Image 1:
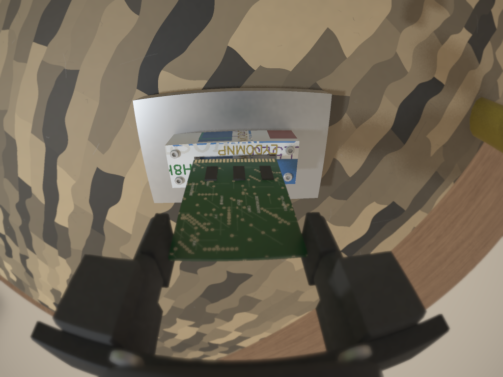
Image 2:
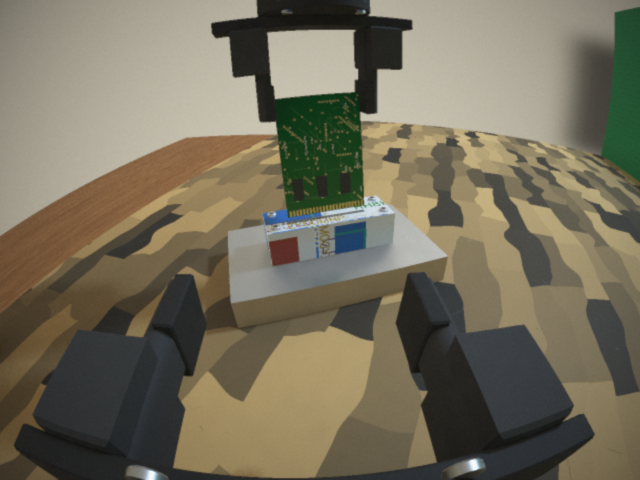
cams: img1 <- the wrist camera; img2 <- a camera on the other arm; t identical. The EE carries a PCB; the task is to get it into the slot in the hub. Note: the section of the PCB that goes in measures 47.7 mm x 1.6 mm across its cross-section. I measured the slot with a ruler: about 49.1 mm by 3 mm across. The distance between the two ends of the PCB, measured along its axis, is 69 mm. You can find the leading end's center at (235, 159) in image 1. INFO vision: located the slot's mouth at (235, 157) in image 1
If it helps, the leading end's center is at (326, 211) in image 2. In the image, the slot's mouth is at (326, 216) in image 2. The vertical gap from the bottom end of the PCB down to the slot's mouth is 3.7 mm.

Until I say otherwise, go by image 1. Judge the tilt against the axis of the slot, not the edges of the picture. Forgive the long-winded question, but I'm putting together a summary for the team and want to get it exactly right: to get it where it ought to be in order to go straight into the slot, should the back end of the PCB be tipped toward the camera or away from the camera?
Toward
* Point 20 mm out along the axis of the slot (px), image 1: (235, 173)
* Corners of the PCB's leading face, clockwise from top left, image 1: (194, 159), (275, 158), (275, 160), (194, 161)
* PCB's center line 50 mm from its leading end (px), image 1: (236, 221)
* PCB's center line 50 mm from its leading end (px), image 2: (319, 128)
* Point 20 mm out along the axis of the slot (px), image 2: (325, 185)
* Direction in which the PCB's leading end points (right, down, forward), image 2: [0.08, 0.89, 0.45]
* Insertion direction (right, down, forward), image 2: [0.05, 0.86, 0.52]
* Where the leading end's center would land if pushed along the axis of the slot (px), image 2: (327, 216)
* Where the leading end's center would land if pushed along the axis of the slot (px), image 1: (235, 157)
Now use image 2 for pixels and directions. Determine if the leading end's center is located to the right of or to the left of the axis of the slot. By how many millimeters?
Right, 0.1 mm
